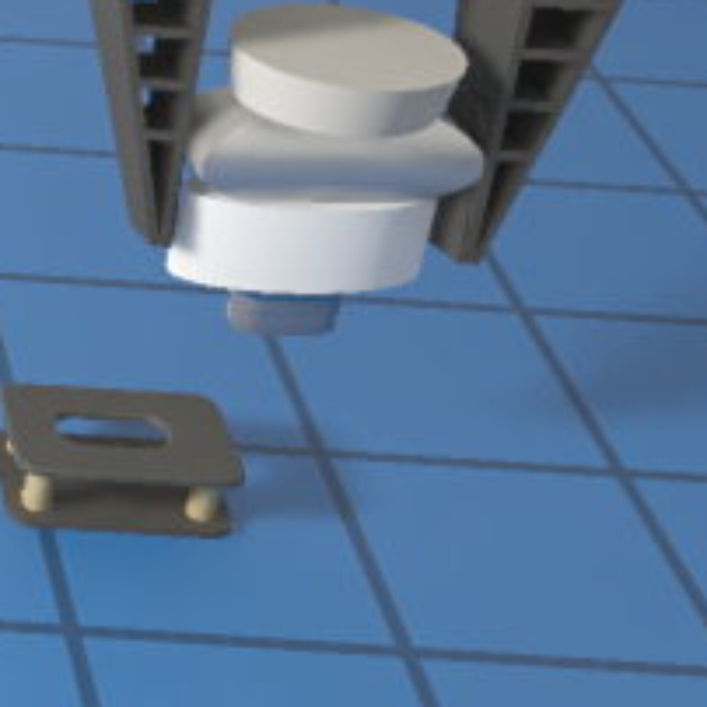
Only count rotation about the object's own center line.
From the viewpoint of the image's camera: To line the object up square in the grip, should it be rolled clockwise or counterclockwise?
Clockwise
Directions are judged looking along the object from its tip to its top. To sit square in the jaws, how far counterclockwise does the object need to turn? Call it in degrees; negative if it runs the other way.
+6
